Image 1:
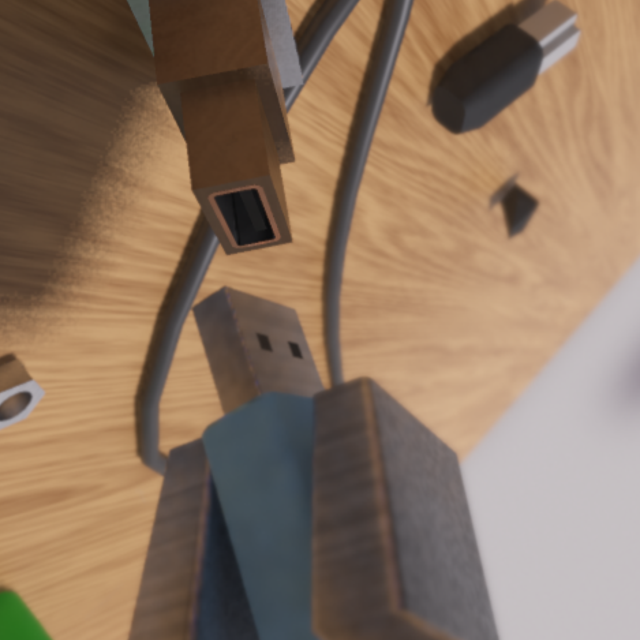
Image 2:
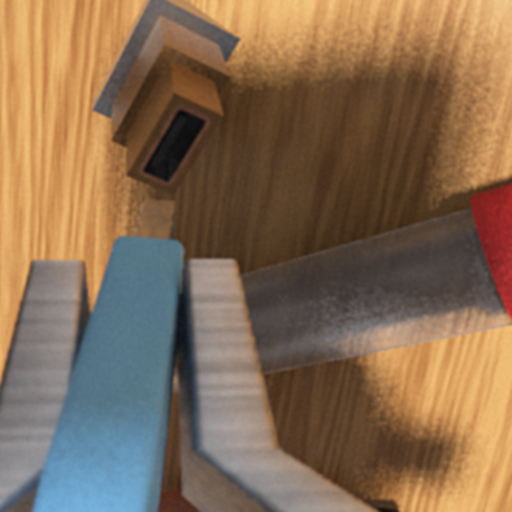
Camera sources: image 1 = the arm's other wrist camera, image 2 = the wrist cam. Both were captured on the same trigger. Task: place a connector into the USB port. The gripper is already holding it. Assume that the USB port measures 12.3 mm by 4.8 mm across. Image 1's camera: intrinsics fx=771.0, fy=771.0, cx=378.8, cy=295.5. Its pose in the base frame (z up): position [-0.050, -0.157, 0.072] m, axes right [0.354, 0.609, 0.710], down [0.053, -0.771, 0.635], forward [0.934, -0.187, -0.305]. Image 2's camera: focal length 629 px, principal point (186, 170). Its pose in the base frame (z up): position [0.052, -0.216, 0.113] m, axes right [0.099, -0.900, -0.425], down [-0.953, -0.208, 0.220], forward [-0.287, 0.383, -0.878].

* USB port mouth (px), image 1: (246, 218)
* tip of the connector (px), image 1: (245, 307)
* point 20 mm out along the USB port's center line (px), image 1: (270, 381)
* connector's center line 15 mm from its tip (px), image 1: (292, 445)
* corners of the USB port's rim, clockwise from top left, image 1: (212, 195), (256, 187), (276, 238), (237, 246)
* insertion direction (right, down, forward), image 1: [-0.19, -0.90, 0.39]
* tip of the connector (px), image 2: (158, 236)
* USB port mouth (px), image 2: (173, 146)
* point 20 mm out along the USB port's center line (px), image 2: (183, 223)
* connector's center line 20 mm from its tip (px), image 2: (138, 334)
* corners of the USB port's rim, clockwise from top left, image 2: (179, 107), (207, 120), (168, 182), (141, 171)
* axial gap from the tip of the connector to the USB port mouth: 14.1 mm
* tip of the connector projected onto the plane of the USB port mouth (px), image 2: (155, 182)
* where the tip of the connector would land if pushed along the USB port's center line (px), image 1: (229, 188)

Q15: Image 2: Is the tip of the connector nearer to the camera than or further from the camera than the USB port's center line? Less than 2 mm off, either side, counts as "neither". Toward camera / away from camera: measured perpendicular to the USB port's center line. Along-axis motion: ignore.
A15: further

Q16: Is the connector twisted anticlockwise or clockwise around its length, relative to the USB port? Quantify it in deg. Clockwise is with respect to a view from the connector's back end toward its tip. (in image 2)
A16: anticlockwise, 26 degrees

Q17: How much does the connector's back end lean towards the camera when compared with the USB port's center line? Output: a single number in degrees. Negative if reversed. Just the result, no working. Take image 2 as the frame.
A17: 5

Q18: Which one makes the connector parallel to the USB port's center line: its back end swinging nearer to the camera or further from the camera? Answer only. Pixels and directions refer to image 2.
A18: further

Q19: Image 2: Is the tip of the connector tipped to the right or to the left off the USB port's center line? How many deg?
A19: right, 8 degrees

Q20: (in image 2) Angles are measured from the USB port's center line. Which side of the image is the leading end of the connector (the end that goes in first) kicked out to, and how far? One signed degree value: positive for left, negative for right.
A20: -8°

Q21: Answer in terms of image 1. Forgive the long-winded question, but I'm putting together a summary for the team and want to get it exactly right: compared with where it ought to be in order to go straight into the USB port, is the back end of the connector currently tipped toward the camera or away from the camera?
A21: Toward

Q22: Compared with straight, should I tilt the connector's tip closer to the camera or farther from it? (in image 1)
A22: Closer to the camera.
